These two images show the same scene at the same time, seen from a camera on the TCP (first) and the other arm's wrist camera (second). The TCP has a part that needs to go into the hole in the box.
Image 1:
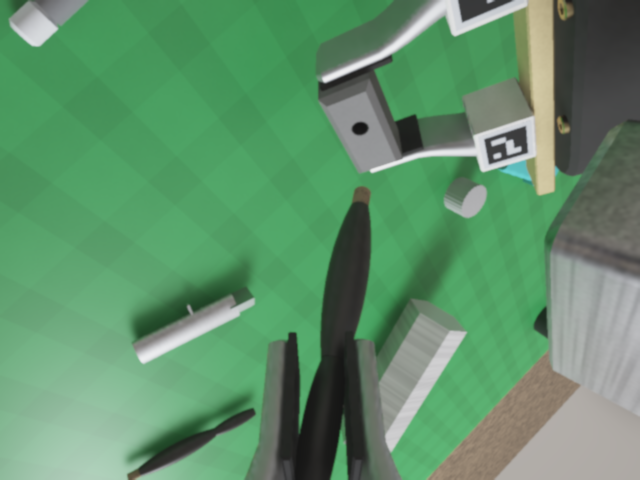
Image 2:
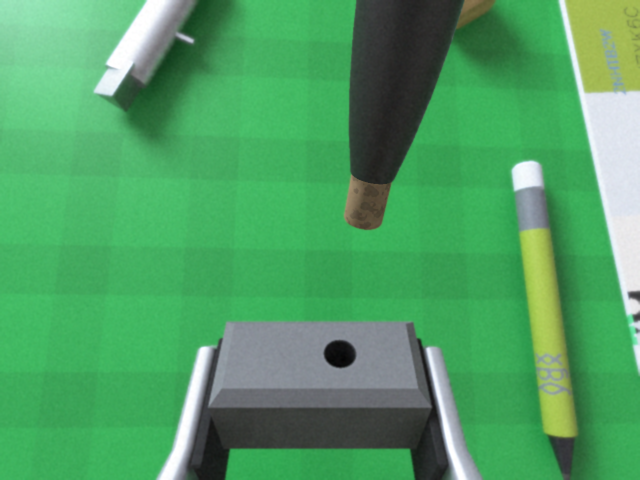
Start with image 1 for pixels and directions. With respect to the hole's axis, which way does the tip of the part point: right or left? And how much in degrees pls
Right, 10°

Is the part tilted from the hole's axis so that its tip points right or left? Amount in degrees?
Right, 10°

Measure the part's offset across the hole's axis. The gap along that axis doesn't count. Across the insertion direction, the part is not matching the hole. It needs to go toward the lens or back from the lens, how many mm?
Back from the lens, 2 mm.

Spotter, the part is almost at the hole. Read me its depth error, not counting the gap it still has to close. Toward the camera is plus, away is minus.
+2 mm

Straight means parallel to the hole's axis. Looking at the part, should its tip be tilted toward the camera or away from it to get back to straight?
toward

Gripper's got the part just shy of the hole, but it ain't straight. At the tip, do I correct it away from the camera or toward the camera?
Toward
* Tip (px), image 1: (362, 192)
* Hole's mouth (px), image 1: (360, 128)
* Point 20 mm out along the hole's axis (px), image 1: (364, 179)
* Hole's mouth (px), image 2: (340, 353)
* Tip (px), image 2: (362, 220)
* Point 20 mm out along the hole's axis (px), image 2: (345, 257)
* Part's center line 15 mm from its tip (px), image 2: (392, 77)
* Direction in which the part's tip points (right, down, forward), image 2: [-0.12, 0.83, 0.54]
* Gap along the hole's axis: 2.6 cm
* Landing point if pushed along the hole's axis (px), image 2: (351, 352)
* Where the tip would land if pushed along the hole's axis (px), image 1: (357, 124)

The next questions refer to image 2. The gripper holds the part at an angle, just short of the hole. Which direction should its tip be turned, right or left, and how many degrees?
Right, 6 degrees
